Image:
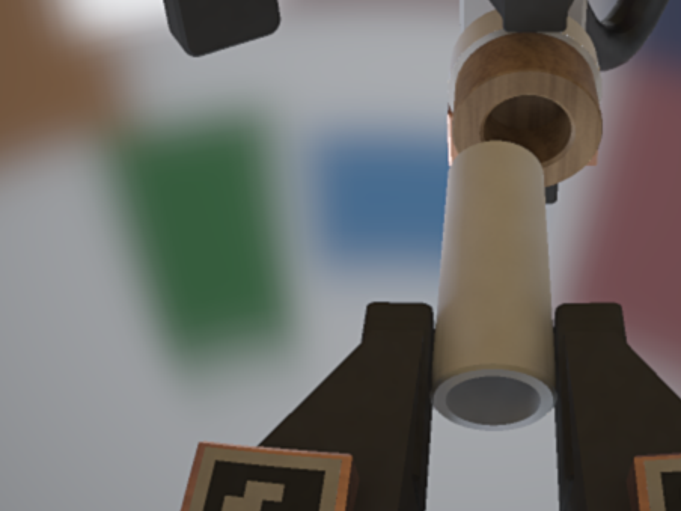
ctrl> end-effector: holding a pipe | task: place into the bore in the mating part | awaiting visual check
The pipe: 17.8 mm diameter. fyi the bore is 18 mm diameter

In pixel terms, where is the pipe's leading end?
x=495, y=178
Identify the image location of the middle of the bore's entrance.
x=527, y=133
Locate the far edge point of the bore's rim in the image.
x=528, y=167
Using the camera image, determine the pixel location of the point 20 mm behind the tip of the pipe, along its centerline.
x=495, y=257
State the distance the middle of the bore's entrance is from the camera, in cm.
15.0 cm
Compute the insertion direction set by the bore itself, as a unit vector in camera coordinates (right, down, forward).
[0.02, -0.60, 0.80]
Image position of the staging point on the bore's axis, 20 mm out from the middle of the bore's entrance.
x=531, y=201
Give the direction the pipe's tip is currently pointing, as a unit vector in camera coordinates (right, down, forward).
[0.03, -0.60, 0.80]
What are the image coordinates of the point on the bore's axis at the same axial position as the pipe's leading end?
x=530, y=183
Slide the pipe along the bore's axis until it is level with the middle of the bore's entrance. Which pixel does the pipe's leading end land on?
x=495, y=129
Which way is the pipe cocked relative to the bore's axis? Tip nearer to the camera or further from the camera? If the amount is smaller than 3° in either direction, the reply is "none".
none
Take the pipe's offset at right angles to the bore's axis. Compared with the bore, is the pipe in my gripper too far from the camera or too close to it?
It's too close to the camera.
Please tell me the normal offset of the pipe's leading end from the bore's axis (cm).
0.7 cm
